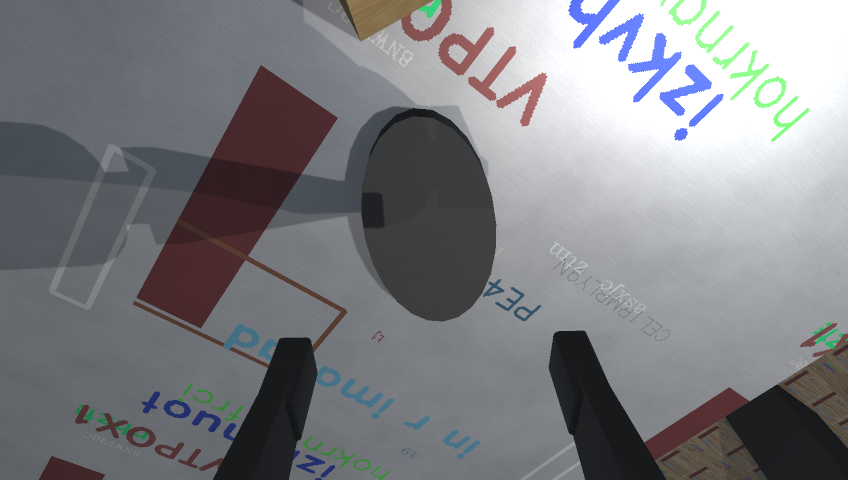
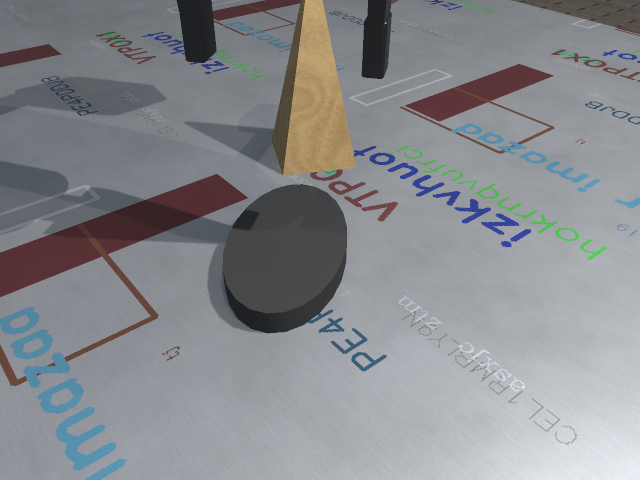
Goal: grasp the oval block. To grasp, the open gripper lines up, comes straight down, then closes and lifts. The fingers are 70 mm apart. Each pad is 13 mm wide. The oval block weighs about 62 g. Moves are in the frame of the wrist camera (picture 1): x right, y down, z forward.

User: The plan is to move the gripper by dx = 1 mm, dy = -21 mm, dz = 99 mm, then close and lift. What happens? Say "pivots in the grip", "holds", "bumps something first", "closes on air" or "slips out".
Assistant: holds

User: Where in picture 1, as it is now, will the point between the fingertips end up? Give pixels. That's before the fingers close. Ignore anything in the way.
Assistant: [430, 264]

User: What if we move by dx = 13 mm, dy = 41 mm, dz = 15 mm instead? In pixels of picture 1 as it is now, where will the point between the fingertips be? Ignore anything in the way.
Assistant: [471, 467]

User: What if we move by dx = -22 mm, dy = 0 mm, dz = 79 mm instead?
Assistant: [382, 312]

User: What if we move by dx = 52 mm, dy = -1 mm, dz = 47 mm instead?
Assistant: [560, 321]

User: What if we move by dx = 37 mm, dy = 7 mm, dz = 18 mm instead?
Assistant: [543, 360]

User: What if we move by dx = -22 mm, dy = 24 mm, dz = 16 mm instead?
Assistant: [364, 414]

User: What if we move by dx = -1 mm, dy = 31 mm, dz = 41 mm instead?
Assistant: [428, 407]

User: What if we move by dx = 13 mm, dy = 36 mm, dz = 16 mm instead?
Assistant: [469, 451]
